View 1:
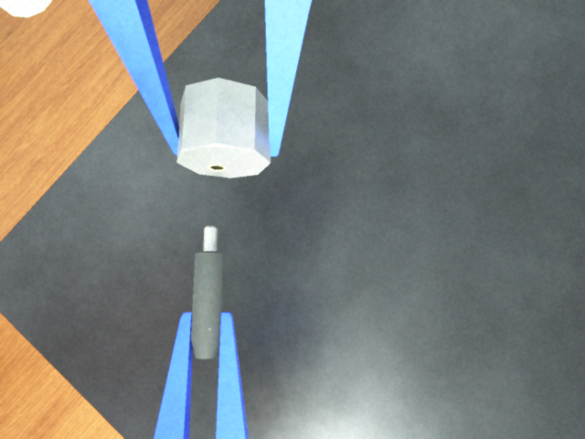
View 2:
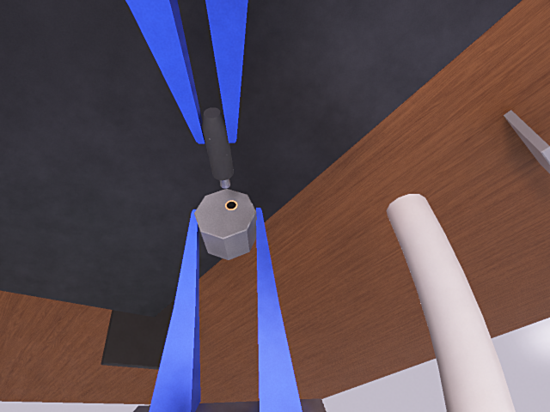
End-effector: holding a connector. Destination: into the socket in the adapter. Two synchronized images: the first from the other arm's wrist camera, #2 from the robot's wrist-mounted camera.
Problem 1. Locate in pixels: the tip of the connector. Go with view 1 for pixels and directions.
[211, 226]

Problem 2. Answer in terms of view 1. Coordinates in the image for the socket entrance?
[217, 167]

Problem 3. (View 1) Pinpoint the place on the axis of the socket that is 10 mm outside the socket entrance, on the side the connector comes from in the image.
[216, 189]

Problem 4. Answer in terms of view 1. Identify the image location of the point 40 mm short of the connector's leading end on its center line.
[206, 329]

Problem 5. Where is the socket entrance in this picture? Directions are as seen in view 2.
[231, 205]

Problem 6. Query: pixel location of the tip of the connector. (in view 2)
[225, 185]

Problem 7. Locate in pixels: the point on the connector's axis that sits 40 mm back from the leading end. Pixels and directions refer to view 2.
[215, 130]

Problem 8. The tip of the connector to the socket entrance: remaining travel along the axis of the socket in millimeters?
27.5 mm

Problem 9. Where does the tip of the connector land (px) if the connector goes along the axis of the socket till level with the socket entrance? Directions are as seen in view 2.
[230, 214]

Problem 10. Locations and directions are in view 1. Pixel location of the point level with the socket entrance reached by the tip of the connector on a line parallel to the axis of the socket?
[214, 162]

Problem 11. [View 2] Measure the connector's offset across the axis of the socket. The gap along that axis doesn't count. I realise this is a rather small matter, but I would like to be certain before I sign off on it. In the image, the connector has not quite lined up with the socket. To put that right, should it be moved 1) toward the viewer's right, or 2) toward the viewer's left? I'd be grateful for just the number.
1

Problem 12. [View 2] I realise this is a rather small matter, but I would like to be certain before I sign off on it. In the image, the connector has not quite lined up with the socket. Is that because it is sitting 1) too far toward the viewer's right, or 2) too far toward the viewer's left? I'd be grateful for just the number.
2

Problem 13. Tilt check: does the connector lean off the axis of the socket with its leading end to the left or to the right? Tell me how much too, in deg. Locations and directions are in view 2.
0 degrees

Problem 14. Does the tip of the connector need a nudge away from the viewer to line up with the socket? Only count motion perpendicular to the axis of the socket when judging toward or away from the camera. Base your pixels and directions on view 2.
yes

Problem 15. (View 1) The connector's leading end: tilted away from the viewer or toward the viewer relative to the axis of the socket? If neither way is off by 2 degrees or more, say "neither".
neither

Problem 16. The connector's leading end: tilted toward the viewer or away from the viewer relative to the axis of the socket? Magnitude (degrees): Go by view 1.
0 degrees

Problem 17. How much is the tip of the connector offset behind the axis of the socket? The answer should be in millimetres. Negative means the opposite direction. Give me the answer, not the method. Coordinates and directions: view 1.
-6.7

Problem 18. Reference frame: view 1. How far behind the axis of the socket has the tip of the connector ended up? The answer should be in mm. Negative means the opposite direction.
-6.7
